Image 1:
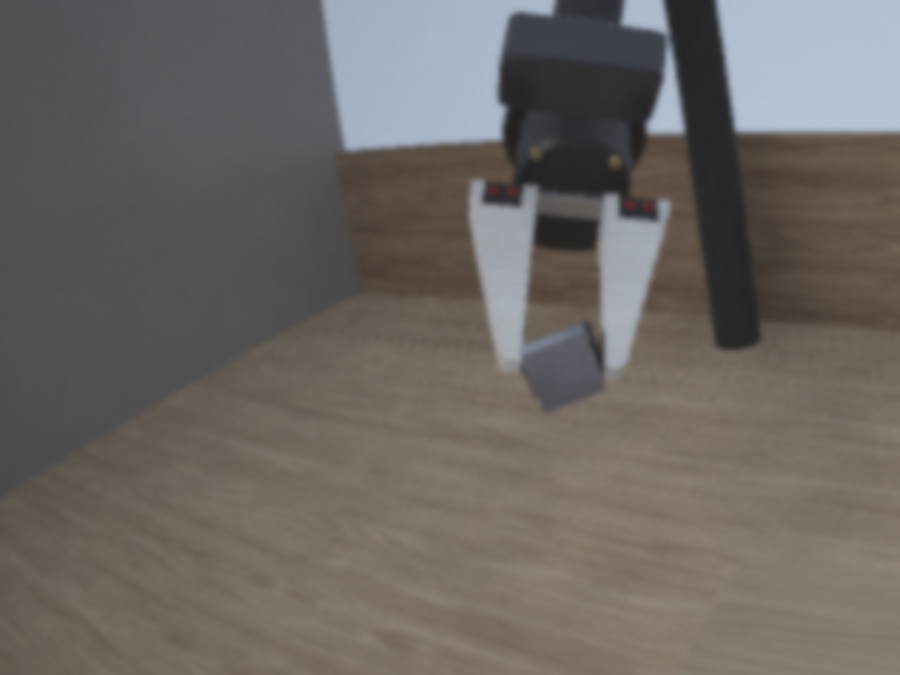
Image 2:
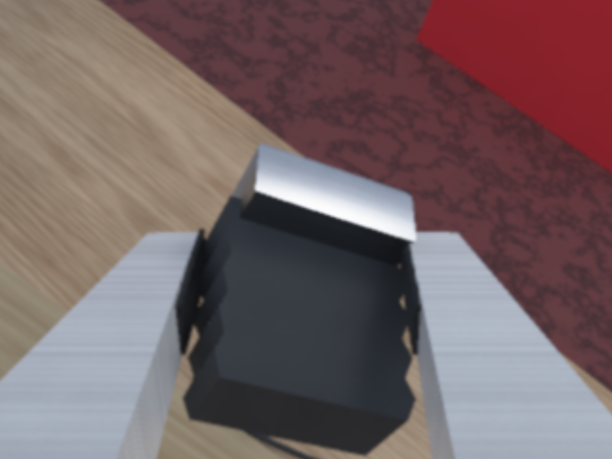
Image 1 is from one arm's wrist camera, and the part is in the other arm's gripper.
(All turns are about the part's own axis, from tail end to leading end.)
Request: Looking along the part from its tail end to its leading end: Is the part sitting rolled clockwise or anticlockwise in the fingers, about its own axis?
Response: clockwise
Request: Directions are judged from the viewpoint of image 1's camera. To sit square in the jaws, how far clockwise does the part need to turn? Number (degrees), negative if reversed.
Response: +25.7
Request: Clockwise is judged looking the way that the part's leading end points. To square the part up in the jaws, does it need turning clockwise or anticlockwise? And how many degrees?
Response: anticlockwise, 25.7 deg
